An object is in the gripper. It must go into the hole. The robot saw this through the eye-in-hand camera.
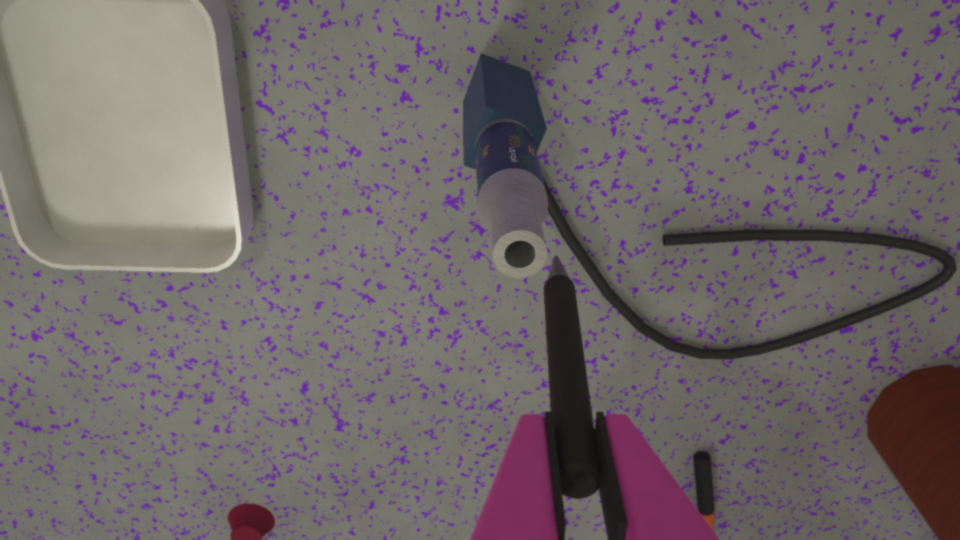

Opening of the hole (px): [519, 254]
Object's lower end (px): [556, 257]
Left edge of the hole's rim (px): [504, 257]
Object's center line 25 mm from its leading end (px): [560, 298]
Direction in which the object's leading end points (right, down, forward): [0.05, -0.45, 0.89]
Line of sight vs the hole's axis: 29°
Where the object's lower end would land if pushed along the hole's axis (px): [555, 254]
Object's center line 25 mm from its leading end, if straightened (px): [566, 302]
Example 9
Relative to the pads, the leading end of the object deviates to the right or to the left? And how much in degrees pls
Right, 3°
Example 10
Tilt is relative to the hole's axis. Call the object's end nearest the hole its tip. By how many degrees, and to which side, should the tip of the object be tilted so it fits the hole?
3° to the left
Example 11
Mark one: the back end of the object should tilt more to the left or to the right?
right
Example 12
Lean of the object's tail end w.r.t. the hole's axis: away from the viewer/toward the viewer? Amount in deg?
Toward, 4°
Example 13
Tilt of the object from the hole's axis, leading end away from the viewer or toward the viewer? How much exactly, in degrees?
Away, 4°
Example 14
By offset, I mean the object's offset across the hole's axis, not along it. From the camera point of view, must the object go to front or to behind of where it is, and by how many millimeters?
To front, 2 mm
